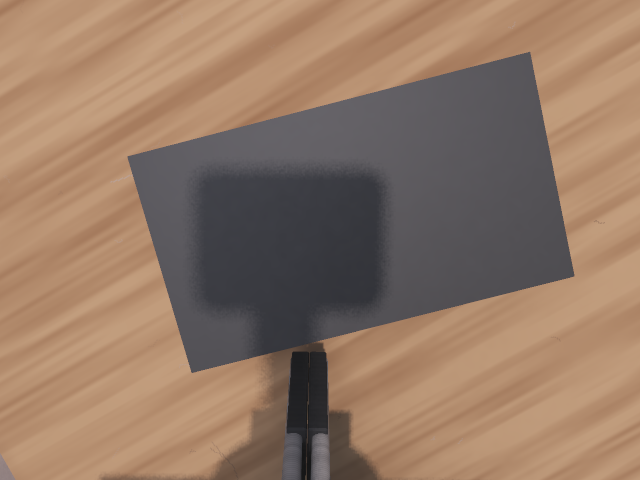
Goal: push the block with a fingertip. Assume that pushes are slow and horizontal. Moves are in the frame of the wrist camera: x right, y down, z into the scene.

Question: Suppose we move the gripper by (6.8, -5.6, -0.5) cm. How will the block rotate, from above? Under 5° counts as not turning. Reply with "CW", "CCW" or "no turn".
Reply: CCW
